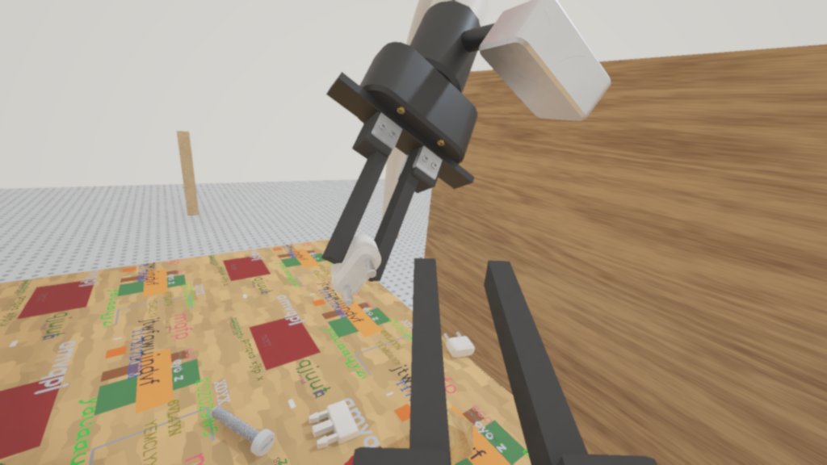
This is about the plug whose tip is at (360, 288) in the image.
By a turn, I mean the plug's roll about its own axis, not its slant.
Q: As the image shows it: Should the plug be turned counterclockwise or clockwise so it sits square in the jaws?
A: Counterclockwise
